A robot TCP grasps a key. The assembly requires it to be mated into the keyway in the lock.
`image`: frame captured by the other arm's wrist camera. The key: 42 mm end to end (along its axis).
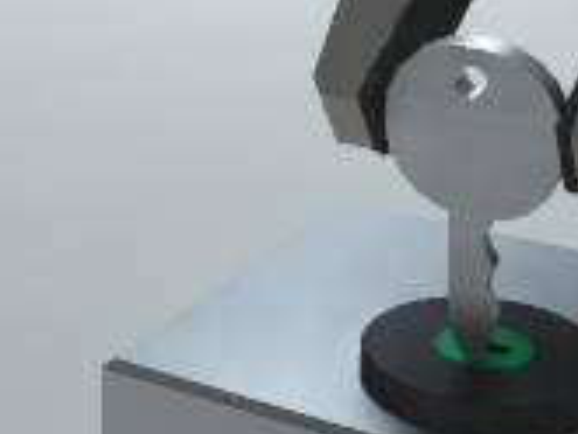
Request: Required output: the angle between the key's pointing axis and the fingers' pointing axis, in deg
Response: 66°
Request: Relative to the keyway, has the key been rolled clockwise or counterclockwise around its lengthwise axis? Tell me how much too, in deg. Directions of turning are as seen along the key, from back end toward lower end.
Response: Can't tell exactly from this view: somewhere between 20° clockwise and 13° counterclockwise. A closer look or another angle would help.
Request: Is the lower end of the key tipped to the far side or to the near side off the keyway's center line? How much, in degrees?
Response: far side, 9°
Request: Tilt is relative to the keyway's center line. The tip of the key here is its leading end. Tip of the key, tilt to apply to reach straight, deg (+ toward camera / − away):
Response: 9°
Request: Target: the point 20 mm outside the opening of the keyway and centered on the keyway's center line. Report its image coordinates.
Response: (496, 199)
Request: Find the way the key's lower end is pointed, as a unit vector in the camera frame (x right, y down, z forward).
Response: [0.08, 0.90, 0.44]
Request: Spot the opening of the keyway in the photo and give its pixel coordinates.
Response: (484, 346)
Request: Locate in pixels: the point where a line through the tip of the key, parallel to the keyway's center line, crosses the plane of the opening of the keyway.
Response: (475, 355)
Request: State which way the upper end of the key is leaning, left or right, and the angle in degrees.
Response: Left, 3 degrees
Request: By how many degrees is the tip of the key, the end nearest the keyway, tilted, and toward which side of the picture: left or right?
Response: 3° to the right
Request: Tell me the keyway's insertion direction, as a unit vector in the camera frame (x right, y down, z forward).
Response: [-0.02, 0.95, 0.31]
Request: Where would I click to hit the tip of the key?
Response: (475, 353)
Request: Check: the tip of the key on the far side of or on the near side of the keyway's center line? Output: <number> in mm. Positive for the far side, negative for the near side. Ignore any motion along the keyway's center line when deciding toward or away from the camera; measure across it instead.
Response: -3.0
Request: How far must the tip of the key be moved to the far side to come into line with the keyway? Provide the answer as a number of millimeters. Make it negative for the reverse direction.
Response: 3.0
